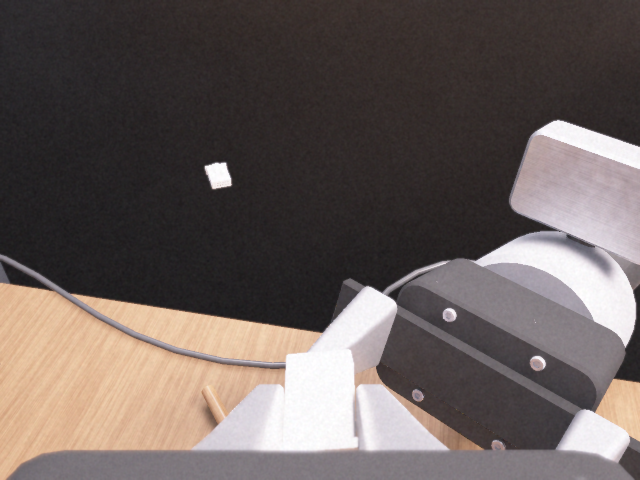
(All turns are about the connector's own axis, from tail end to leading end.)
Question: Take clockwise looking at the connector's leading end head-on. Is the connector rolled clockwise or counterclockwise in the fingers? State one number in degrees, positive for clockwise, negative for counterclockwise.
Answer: 9

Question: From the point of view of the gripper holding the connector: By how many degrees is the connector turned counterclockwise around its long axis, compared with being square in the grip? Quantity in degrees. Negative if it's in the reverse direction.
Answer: 9

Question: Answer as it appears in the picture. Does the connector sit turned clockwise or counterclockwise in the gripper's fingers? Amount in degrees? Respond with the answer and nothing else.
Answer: Counterclockwise, 9 degrees

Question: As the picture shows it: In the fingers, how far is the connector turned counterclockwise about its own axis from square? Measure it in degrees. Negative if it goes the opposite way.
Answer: 9
